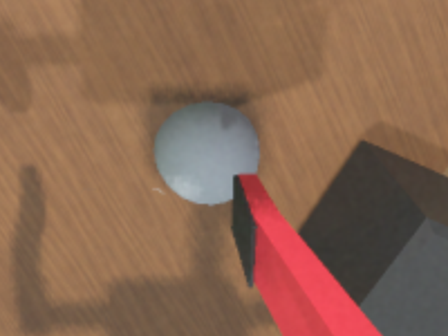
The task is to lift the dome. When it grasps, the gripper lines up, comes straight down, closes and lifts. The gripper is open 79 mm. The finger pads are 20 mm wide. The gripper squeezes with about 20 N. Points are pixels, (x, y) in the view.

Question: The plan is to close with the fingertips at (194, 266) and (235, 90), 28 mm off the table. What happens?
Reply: The fingers miss it, and close on air.
